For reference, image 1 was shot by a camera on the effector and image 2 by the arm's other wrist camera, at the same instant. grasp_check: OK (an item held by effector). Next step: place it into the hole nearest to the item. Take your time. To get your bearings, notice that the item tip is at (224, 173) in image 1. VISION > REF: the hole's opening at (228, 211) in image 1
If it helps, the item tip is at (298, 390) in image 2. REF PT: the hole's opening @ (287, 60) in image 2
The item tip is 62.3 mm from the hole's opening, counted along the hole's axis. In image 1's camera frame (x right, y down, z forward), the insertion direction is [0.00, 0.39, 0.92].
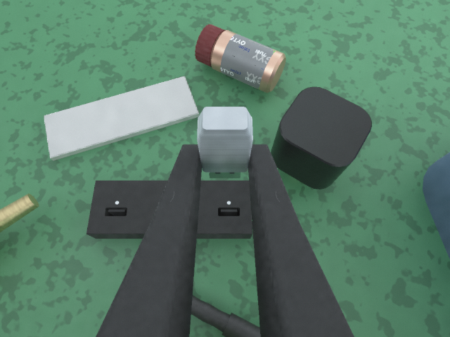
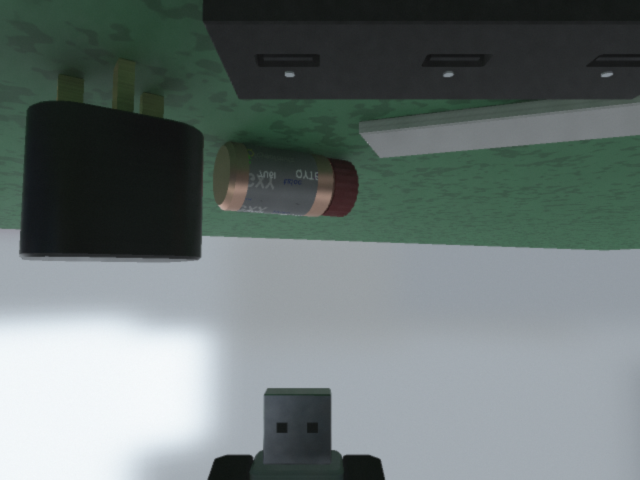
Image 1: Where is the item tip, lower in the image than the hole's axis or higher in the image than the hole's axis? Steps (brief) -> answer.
Tip at (224, 173), hole at (228, 211)
Gap along the axis ≈ 62.3 mm
Pushed straight in, it lands at (224, 213)
Its miss has a component of 1.7 px toward the bottom of the picture
Scale that way ≈ 1.69 px/mm
Offset = 1.7 / 1.69 = 1.0 mm
=> lower

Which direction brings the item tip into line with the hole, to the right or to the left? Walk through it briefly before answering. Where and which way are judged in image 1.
Tip at (224, 173), hole at (228, 211)
Gap along the axis ≈ 62.3 mm
Pushed straight in, it lands at (224, 213)
Its miss has a component of 3.9 px to the left
Scale that way ≈ 1.73 px/mm
Offset = 3.9 / 1.73 = 2.3 mm
=> right

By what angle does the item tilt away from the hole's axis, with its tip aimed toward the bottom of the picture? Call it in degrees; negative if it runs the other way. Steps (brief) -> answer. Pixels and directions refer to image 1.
Tip at (224, 173)
30 mm back along its center line: (225, 136)
If it were straight, that would be at (224, 136)
The difference has a component of 0.0 px toward the bottom of the picture
At about 2.89 px/mm, that's 0.0 / 2.89 = 0.0 mm
Its back end leans asin(0.0 / 30) = 0° that way
=> 0

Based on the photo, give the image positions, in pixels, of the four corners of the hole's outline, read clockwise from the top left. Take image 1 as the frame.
(218, 207), (239, 207), (239, 216), (218, 216)

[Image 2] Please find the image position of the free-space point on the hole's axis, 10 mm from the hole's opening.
(287, 110)

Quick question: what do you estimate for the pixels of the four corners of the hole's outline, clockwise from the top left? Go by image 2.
(253, 54), (320, 54), (320, 66), (257, 66)

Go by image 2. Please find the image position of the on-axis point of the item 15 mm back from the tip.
(297, 477)

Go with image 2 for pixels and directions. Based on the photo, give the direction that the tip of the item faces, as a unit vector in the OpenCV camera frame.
[0.00, -1.00, 0.08]

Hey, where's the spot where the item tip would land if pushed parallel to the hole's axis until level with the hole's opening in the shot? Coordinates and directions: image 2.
(299, 58)
